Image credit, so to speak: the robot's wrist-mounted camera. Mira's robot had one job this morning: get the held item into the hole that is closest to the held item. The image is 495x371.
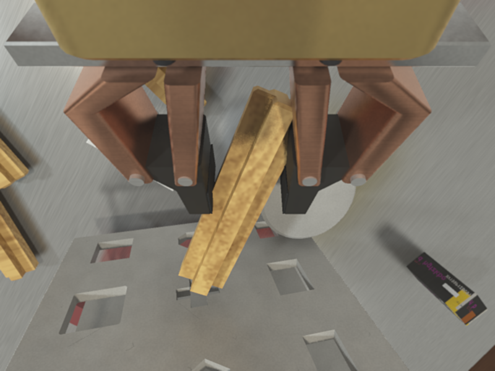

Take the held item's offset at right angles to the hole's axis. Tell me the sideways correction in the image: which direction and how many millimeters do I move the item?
Left, 2.2 mm
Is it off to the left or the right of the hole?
right
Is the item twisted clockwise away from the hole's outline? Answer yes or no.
Yes
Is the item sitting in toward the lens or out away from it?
in
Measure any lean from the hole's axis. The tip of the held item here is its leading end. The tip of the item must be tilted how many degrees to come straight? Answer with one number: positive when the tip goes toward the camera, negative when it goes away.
+10°
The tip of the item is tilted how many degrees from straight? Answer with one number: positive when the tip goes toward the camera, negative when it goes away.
-10°
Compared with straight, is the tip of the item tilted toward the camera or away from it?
The tip is tilted 10° away from the camera.
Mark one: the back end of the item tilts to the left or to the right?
right
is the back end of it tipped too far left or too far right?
right
